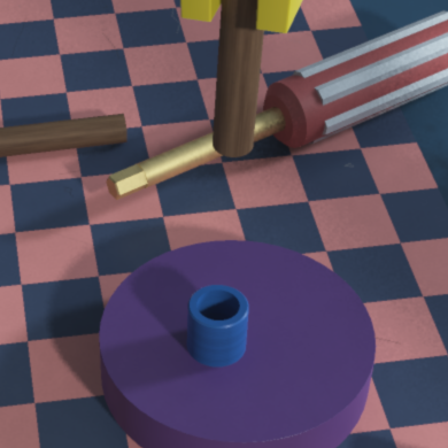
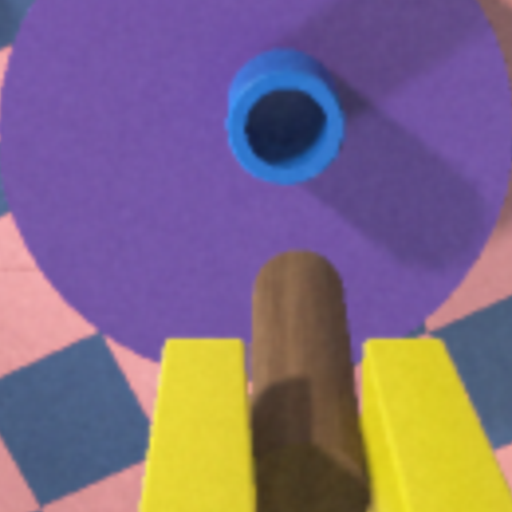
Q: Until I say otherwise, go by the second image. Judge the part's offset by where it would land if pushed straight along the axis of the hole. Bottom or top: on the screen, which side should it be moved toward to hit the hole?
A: top
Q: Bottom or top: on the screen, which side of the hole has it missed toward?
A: bottom
